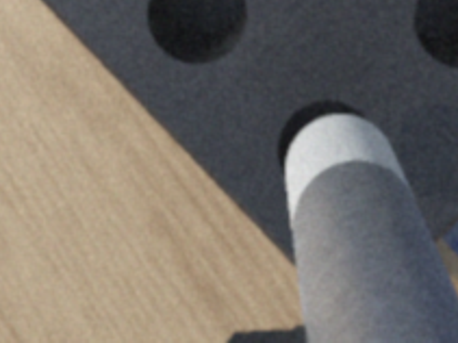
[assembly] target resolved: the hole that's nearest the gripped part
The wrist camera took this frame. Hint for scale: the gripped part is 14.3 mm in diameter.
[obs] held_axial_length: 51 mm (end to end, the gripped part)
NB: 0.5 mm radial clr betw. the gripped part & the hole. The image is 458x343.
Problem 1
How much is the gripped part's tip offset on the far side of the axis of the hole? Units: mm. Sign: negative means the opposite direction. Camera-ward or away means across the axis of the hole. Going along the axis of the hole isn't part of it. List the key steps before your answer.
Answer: Leading end at (340, 168), hole at (327, 150)
Gap along the axis ≈ 17.5 mm
Pushed straight in, it lands at (328, 119)
Its miss has a component of 30.1 px toward the camera
Scale that way ≈ 6.55 px/mm
Offset = 30.1 / 6.55 = 4.6 mm
Answer: -4.6
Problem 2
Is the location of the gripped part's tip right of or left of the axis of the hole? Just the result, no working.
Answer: right
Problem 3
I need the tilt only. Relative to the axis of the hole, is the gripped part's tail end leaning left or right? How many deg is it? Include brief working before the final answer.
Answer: Leading end at (340, 168)
30 mm back along its center line: (379, 307)
If it were straight, that would be at (373, 307)
The difference has a component of 5.7 px right
At about 10.8 px/mm, that's 5.7 / 10.8 = 0.5 mm
Its tail end leans asin(0.5 / 30) = 1° that way, so its leading end points left
Answer: right, 1°
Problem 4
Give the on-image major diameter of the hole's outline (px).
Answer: 101 px
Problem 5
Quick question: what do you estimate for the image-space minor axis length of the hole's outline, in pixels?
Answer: 99 px
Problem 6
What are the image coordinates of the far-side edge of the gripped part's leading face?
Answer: (352, 221)
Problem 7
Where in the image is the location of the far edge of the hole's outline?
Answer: (338, 199)
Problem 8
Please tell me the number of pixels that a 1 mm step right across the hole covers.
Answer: 6.5
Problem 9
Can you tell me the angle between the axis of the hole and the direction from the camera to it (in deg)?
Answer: 22°
